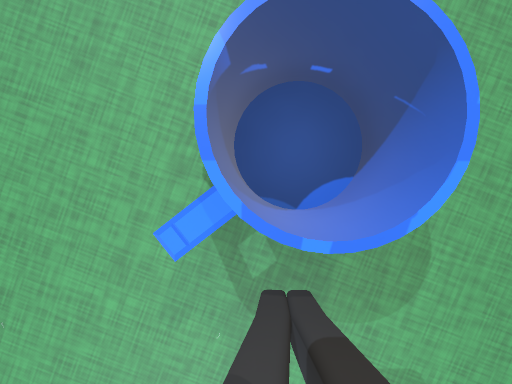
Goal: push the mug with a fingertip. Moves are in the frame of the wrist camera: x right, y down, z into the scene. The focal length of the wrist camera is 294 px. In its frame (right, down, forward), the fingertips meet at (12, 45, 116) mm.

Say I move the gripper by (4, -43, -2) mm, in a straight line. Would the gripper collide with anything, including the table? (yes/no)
yes

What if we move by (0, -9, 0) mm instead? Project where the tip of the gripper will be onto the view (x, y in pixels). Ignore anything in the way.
(286, 283)

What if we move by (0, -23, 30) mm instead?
(279, 237)
